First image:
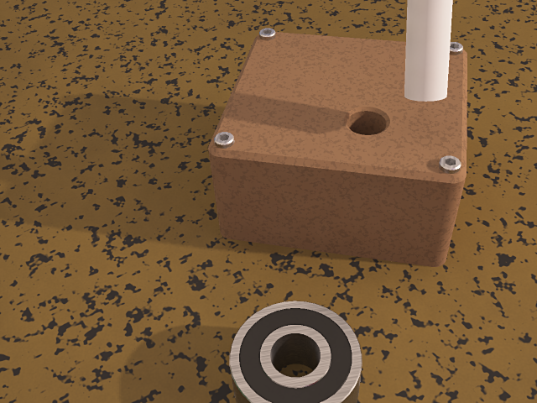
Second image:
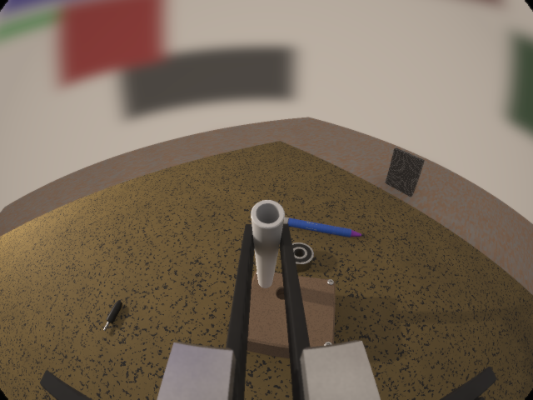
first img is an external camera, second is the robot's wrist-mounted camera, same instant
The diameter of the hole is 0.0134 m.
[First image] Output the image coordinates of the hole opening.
(366, 120)
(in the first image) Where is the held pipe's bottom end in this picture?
(425, 95)
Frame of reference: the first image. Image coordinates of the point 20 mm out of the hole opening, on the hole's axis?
(371, 70)
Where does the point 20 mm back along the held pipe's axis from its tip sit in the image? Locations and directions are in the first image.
(428, 31)
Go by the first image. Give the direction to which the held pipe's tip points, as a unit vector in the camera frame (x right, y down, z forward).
[0.06, 0.91, 0.42]
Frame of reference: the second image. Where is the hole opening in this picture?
(283, 293)
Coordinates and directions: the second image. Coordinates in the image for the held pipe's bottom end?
(265, 281)
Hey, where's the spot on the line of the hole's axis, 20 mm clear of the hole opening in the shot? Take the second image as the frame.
(284, 282)
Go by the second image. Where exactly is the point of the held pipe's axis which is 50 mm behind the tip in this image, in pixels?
(265, 265)
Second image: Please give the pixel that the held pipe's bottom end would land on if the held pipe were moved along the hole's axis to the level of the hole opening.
(265, 288)
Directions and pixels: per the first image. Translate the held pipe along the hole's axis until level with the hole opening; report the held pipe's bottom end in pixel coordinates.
(420, 128)
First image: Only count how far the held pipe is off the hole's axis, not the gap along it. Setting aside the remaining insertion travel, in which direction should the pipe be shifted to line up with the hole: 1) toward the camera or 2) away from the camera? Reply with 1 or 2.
2
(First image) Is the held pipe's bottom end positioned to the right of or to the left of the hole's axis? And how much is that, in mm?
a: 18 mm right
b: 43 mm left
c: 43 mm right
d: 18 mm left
a
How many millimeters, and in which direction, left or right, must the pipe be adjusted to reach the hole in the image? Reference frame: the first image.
18 mm, left
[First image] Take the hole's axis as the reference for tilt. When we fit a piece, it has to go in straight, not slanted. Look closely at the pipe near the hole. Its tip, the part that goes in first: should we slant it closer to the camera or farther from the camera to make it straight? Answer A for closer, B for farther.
B
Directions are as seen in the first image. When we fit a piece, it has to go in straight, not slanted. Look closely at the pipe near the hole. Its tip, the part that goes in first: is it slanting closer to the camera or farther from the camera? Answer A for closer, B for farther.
A
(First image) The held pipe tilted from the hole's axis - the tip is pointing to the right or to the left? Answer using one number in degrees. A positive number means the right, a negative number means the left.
+5
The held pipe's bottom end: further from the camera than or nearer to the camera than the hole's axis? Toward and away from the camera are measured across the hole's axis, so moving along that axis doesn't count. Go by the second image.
Further
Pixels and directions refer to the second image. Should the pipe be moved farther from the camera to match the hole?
No
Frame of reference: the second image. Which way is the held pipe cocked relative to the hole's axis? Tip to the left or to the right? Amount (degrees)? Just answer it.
Left, 2°
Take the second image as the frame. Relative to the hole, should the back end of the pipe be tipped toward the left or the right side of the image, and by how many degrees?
Toward the left side, 2 degrees
